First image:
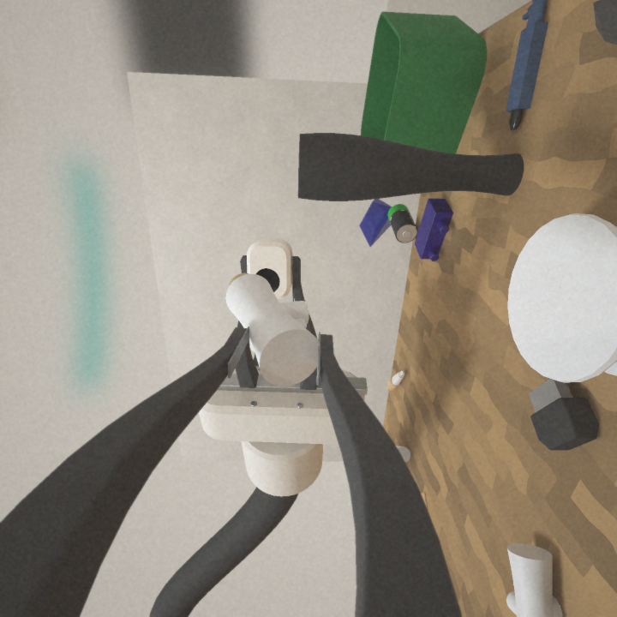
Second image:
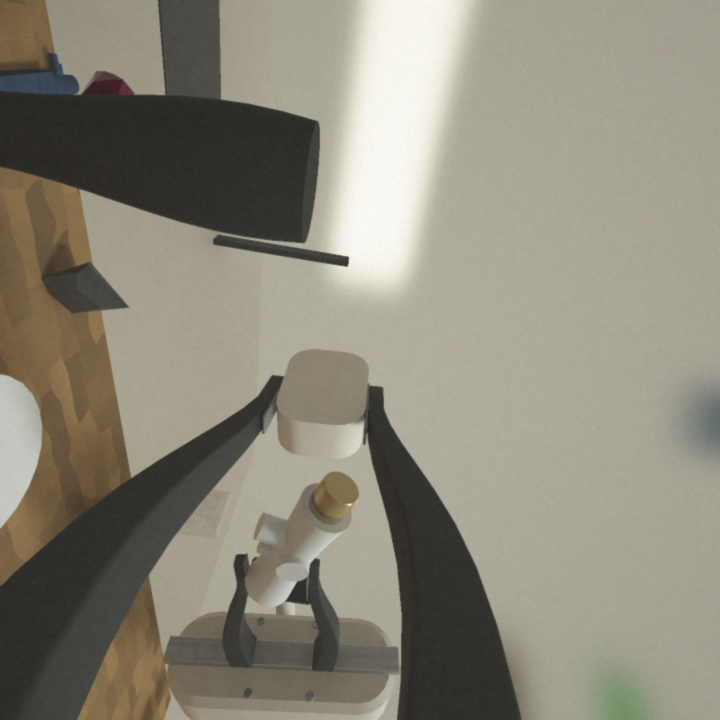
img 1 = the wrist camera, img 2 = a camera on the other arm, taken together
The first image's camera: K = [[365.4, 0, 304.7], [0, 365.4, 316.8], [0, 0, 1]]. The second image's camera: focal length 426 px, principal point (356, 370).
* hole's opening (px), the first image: (266, 281)
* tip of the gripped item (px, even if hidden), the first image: (243, 287)
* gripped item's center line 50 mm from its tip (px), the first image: (273, 332)
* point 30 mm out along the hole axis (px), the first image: (258, 295)
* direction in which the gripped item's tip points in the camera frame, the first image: [-0.37, -0.41, 0.83]
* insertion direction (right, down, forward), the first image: [0.04, -0.33, 0.94]
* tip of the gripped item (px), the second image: (342, 487)
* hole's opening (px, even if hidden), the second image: (324, 433)
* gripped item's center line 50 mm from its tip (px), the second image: (286, 558)
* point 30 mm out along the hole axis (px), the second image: (321, 492)
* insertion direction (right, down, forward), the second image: [0.08, -0.78, -0.62]
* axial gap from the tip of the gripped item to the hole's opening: 32.4 mm
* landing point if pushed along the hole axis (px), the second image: (347, 425)
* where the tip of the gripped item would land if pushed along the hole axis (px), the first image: (254, 272)
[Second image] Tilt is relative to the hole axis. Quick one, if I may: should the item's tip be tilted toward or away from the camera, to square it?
Toward
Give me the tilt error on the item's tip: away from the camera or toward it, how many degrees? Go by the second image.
Away from the camera, 5°
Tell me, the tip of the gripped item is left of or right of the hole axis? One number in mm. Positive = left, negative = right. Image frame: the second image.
-7.1
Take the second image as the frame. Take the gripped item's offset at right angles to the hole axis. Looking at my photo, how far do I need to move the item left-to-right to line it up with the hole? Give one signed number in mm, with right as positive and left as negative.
-7.1 mm
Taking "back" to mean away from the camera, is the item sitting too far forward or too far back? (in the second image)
too far back
